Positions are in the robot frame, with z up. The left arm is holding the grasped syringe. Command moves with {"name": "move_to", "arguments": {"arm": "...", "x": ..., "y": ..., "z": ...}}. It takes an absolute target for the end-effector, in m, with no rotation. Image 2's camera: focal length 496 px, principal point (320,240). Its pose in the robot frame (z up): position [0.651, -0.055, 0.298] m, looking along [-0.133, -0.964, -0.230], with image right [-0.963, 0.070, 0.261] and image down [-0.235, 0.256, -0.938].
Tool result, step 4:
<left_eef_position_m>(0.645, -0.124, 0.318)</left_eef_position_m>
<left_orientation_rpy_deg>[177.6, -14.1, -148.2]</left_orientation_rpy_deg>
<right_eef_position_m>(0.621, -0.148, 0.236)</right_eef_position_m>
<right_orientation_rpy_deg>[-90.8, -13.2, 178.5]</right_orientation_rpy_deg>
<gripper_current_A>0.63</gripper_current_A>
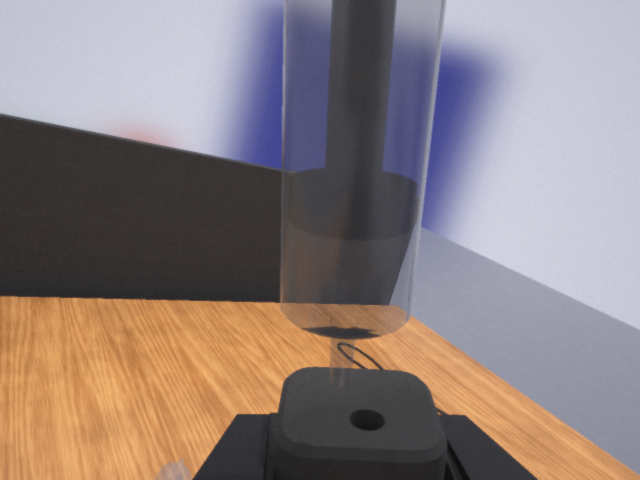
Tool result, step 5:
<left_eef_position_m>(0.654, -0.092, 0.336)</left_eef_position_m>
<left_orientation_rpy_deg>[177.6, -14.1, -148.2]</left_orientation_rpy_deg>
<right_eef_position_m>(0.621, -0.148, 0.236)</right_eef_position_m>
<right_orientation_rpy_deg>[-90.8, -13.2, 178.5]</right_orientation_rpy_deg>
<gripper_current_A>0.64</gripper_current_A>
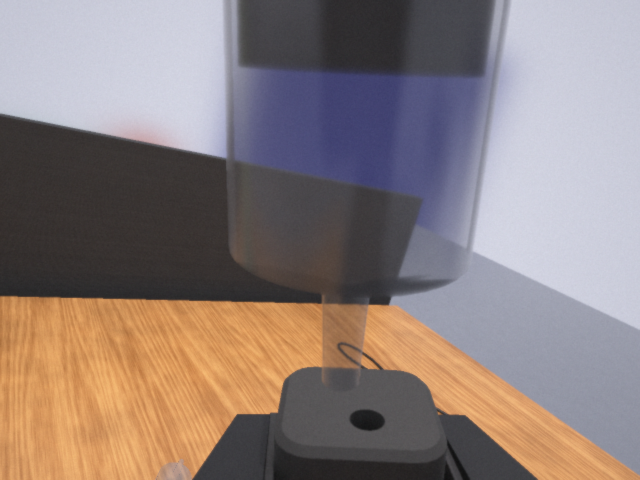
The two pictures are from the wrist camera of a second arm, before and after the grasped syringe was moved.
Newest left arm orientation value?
[177.6, -14.1, -148.2]
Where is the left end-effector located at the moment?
(0.654, -0.092, 0.336)
